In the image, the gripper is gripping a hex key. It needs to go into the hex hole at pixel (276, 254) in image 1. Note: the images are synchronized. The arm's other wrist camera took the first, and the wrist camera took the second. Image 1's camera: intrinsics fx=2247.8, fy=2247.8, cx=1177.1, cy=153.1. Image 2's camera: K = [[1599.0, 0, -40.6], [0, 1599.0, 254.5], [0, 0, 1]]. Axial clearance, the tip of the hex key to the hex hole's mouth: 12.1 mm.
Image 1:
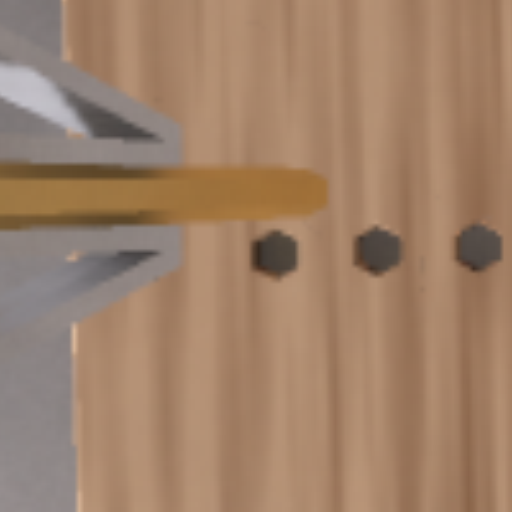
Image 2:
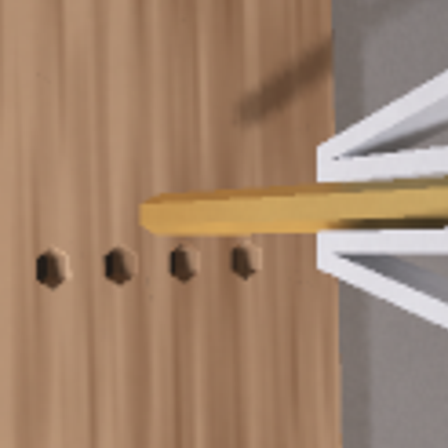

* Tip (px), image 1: [307, 192]
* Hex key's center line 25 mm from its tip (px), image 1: [196, 194]
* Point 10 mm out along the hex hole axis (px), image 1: [255, 257]
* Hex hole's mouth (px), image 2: [53, 268]
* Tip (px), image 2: [155, 214]
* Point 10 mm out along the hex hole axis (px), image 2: [106, 269]
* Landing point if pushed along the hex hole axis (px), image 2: [88, 216]
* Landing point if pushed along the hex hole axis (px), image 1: [329, 192]

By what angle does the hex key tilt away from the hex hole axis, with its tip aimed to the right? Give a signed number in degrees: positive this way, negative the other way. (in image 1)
9

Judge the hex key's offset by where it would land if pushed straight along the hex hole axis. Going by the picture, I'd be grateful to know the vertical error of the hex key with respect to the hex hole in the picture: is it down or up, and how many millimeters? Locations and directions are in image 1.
Up, 5 mm

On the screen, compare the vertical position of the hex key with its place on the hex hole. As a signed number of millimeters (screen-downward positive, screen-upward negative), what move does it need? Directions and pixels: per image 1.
+5 mm

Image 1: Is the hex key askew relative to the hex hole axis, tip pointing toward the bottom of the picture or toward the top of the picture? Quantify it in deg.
0°

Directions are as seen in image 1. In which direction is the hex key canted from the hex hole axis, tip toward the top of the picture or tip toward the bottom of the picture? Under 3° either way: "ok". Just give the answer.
ok

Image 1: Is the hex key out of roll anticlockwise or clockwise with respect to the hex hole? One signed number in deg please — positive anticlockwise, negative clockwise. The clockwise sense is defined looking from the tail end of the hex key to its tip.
-2
